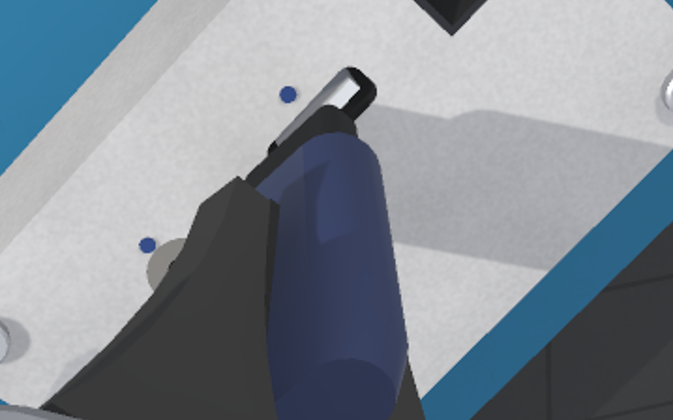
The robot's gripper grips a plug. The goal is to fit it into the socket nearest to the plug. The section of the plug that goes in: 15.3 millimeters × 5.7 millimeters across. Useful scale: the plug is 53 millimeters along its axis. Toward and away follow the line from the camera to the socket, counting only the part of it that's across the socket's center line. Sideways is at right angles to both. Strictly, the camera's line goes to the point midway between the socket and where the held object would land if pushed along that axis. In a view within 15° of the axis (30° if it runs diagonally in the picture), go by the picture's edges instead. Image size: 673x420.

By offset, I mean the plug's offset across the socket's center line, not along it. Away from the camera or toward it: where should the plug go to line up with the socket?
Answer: Toward it

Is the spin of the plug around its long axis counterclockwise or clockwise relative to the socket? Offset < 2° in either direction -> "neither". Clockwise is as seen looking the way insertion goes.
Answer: neither

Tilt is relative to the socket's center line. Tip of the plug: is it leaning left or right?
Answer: Right.

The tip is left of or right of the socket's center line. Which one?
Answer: left
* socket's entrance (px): (322, 123)
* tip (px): (300, 155)
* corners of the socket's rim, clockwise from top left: (349, 60), (383, 91), (295, 183), (260, 155)
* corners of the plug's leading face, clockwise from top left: (239, 181), (328, 98), (362, 128), (273, 210)
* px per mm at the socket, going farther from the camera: 7.6
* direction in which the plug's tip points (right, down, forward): [-0.06, -0.50, 0.86]
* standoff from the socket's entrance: 1.5 mm
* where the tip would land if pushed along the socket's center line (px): (297, 150)
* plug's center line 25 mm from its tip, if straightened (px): (349, 248)
